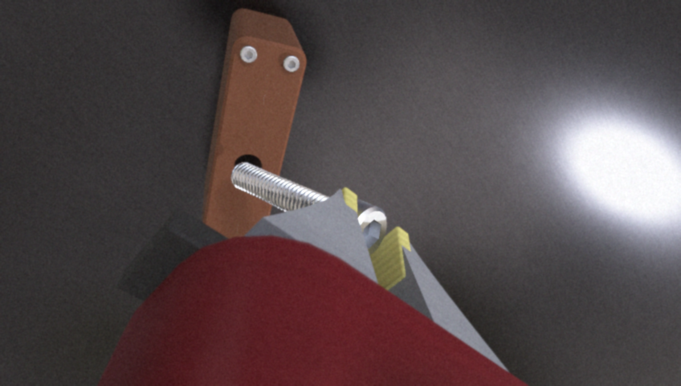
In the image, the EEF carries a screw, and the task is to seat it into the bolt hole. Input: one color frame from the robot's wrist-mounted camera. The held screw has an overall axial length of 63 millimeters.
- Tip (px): (241, 175)
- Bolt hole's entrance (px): (248, 166)
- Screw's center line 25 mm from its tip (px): (286, 195)
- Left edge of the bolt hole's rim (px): (233, 167)
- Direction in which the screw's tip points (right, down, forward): [-0.72, -0.29, 0.63]
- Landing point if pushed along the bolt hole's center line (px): (241, 161)
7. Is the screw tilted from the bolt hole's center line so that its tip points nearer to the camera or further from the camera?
Further
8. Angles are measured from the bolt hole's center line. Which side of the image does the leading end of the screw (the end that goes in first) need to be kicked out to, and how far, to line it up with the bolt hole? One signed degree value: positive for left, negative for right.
-34.1°
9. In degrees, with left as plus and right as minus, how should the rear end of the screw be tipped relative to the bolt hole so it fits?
+34.1°
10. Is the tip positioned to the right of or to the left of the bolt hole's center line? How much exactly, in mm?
Left, 2.5 mm
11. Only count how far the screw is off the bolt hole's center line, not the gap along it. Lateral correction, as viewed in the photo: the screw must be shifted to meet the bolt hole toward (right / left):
Right
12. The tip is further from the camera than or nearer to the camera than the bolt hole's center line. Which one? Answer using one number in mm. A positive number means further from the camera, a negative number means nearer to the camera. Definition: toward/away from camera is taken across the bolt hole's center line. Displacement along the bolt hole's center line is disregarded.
-2.3
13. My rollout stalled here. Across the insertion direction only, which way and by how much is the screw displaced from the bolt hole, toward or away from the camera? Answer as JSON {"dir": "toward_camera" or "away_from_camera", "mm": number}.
{"dir": "toward_camera", "mm": 2.3}
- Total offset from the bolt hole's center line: 3.4 mm
